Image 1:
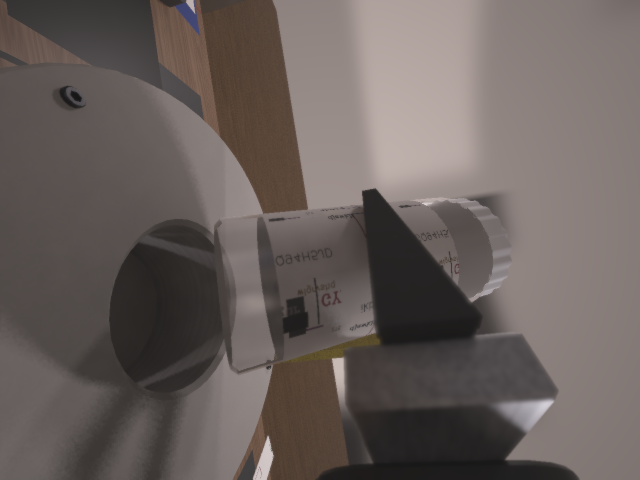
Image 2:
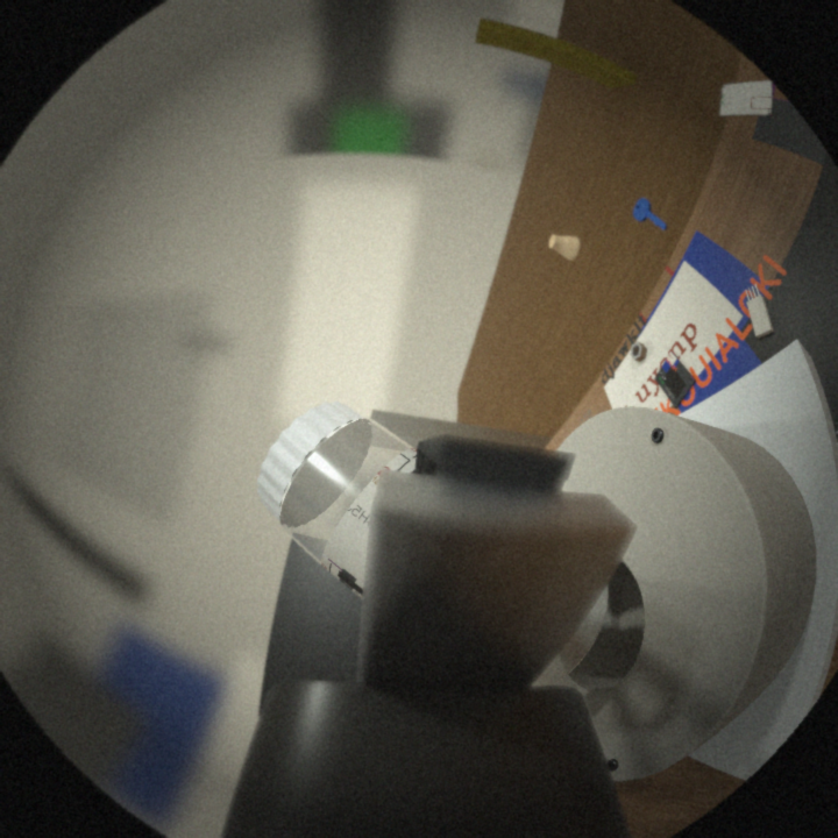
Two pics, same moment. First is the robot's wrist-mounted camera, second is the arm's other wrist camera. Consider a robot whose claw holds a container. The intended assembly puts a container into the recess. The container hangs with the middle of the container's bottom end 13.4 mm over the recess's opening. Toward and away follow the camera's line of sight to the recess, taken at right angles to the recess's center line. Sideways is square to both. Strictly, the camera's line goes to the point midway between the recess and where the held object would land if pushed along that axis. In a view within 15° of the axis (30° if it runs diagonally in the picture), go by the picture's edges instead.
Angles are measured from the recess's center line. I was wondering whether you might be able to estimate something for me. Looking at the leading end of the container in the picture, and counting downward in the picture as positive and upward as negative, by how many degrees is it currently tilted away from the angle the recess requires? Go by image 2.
+29°
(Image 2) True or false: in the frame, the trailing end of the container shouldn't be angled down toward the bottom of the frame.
False
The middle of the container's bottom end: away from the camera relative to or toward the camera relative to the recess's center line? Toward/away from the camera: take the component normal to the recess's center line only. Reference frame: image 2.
Away
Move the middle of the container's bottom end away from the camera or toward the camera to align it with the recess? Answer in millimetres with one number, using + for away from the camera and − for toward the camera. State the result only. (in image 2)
-1.2
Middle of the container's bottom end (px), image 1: [223, 293]
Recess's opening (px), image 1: [192, 300]
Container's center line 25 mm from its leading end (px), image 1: [291, 279]
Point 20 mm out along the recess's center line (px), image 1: [242, 293]
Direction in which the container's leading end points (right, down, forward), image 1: [-0.93, 0.11, -0.36]
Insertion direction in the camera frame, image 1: [-0.98, 0.16, 0.14]
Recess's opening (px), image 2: [588, 623]
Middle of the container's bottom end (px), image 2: [558, 630]
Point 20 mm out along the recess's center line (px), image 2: [544, 628]
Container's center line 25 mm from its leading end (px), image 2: [506, 601]
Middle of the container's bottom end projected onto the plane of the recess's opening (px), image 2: [587, 626]
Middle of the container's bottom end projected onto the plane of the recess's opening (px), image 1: [190, 297]
